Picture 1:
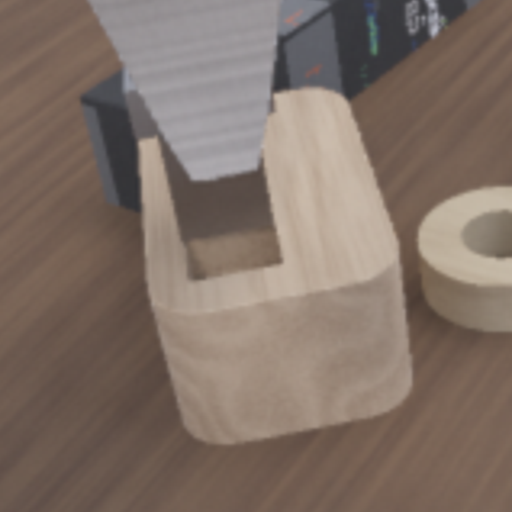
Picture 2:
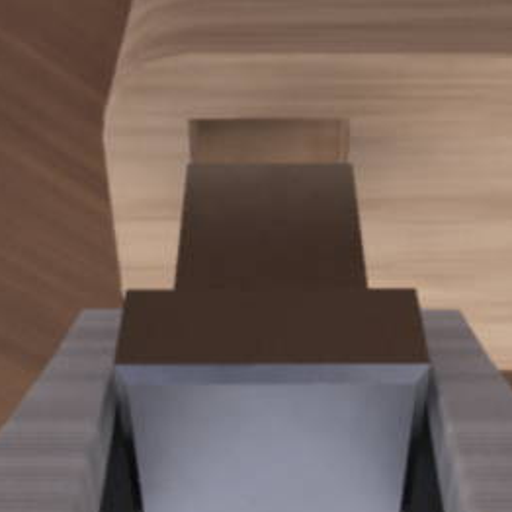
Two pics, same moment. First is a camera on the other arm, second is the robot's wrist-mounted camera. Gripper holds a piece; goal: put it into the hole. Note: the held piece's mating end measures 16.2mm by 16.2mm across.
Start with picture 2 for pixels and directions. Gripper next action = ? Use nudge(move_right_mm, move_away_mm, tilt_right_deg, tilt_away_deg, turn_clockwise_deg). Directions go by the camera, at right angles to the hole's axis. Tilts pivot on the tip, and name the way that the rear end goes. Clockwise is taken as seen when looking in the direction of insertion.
nudge(-0.1, -0.1, 0, 0, 0)

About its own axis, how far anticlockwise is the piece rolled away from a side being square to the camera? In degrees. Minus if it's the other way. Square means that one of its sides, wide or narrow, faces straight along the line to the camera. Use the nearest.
0
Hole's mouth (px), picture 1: [231, 246]
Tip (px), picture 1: [224, 208]
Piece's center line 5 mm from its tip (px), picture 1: [219, 184]
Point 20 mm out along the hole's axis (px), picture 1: [212, 150]
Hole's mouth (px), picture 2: [269, 185]
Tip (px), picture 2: [270, 230]
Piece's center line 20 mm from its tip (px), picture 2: [271, 364]
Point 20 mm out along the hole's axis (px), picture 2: [269, 304]
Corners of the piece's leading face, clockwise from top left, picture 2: [187, 163], [352, 163], [344, 289], [195, 290]
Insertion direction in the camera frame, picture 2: [0.00, -0.64, 0.77]
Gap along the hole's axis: 8 mm
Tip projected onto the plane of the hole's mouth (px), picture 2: [269, 186]
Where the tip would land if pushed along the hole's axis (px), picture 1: [231, 245]

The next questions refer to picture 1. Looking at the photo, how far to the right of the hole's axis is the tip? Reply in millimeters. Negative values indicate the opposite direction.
0

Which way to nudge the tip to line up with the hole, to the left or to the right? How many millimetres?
0 mm
